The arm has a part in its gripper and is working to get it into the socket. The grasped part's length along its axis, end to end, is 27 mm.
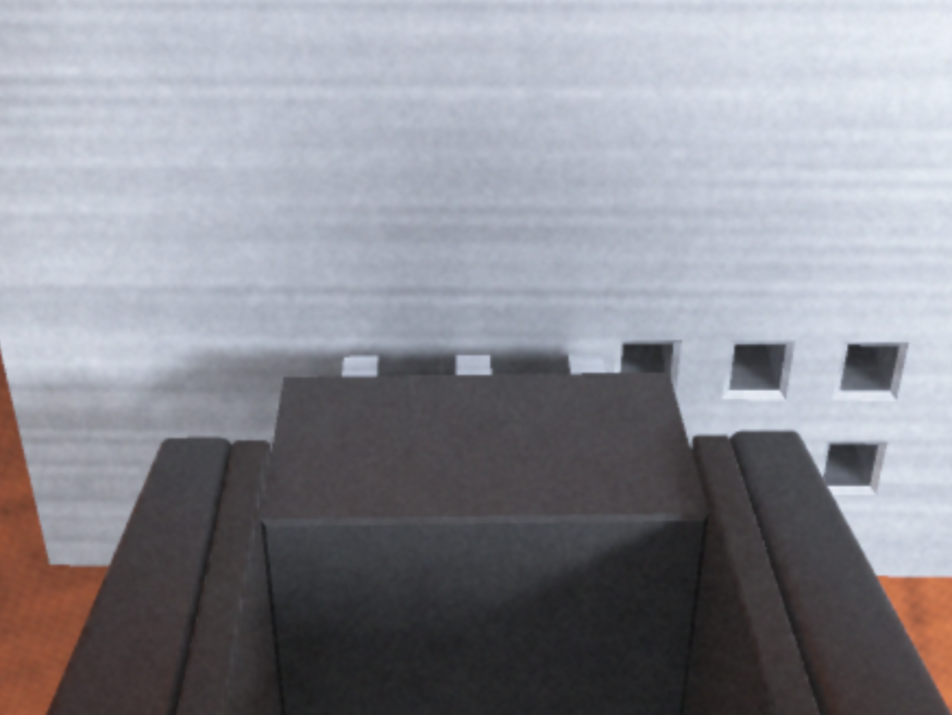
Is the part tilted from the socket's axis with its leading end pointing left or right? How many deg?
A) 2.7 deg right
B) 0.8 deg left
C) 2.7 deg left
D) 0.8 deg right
C
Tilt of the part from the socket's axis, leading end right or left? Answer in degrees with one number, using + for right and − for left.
-2.7
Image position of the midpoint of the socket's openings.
[751, 420]
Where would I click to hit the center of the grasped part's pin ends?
[472, 420]
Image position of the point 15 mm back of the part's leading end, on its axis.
[478, 532]
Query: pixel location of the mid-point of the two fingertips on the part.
[479, 582]
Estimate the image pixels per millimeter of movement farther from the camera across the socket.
12.0
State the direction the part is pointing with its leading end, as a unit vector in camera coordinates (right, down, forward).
[-0.01, -0.64, 0.77]
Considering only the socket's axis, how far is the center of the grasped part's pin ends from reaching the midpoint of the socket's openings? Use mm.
0.6 mm
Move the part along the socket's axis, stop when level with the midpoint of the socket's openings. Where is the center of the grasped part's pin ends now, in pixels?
[472, 416]
